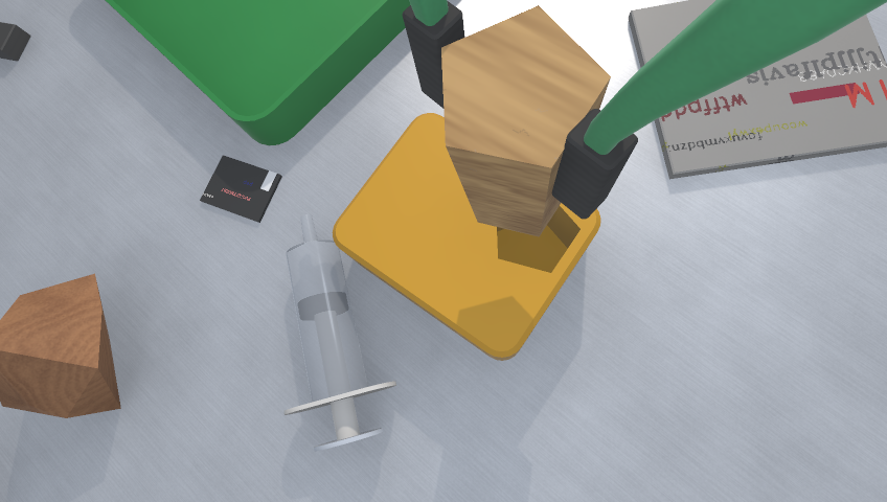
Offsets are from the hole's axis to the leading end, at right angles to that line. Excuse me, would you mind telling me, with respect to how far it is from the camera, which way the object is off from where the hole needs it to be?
Too far from the camera

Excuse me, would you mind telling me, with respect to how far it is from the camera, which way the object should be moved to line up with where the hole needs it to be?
Nearer the camera

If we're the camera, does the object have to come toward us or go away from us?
toward us

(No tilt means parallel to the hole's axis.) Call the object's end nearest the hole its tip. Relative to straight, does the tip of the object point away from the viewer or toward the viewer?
away

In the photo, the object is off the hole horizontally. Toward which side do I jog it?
The right side
